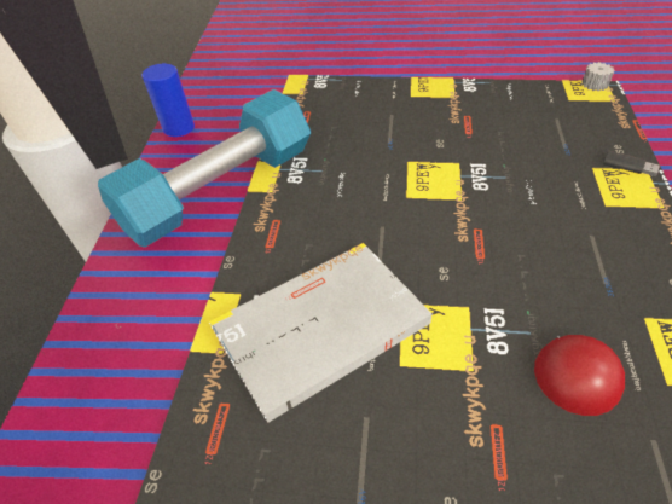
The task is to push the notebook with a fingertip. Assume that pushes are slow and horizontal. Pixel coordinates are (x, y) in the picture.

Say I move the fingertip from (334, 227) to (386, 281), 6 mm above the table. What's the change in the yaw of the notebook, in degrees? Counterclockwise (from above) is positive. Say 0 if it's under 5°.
-23
